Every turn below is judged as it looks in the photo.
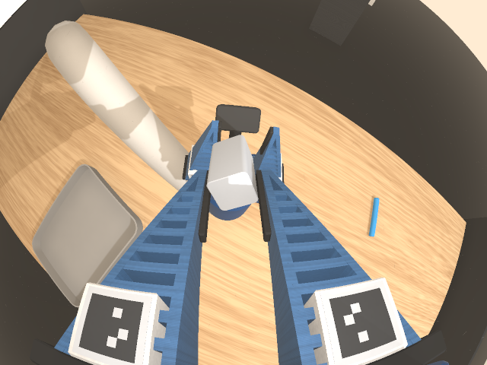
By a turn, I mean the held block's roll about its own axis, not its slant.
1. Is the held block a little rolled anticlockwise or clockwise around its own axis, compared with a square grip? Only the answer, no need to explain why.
Anticlockwise
